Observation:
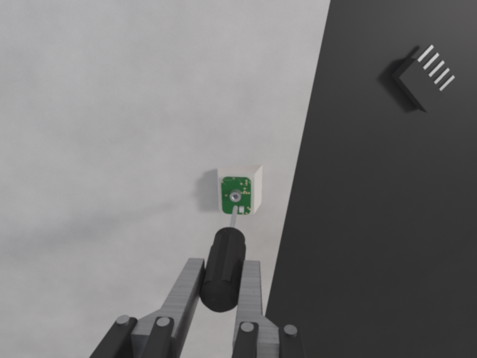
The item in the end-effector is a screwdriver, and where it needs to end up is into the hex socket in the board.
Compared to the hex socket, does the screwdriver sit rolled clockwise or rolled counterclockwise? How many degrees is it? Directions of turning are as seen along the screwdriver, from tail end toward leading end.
Hard to tell from this view: probably between 18.0 degrees clockwise and 40.0 degrees counterclockwise. A closer look or another angle would help.
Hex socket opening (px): [235, 197]
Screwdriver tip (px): [235, 207]
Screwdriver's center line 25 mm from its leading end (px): [231, 228]
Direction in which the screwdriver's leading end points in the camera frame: [0.08, -0.45, 0.89]
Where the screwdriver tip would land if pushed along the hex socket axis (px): [236, 200]
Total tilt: 0.0 degrees
